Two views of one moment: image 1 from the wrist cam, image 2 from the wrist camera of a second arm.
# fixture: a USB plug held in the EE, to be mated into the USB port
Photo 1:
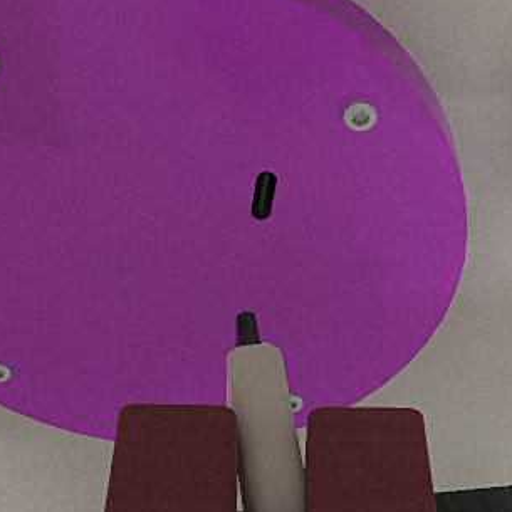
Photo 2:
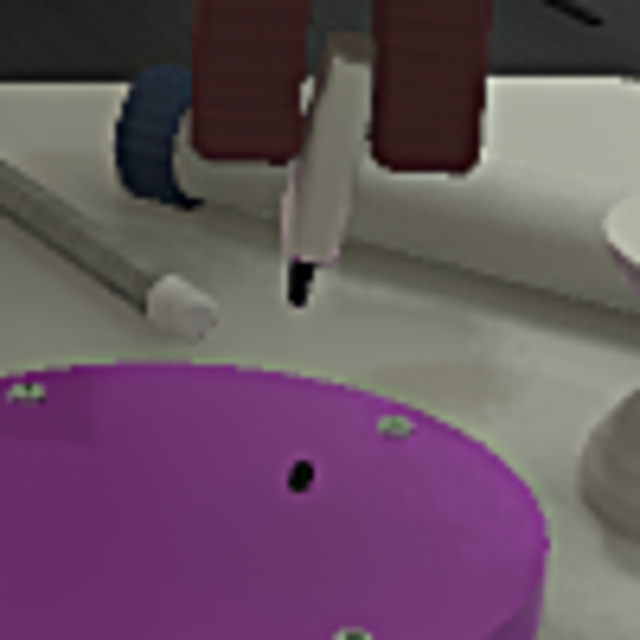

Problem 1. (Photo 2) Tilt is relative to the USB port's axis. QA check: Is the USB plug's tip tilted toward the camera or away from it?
The tip is tilted 5° away from the camera.

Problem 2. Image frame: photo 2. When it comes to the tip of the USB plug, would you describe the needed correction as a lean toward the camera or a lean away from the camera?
Toward

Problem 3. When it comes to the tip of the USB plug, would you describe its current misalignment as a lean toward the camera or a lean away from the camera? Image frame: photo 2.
Away

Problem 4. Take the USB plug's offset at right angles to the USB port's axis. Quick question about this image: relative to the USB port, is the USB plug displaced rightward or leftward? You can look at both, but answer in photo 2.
It's displaced leftward.

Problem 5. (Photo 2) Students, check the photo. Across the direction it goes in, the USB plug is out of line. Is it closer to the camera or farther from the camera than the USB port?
Closer

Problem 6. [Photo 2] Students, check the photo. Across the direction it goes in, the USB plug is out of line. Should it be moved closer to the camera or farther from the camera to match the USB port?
Farther

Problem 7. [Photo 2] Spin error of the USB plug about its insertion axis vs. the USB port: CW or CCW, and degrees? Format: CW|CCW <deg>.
CCW 7

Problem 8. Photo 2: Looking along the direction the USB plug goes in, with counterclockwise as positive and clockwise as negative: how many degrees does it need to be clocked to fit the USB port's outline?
-7°

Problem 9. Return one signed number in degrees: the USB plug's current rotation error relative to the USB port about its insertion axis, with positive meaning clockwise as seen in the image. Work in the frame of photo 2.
-7

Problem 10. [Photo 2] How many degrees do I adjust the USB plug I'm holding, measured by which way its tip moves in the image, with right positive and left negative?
9°

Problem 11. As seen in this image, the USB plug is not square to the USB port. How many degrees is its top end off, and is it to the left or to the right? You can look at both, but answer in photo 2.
9 degrees, to the right
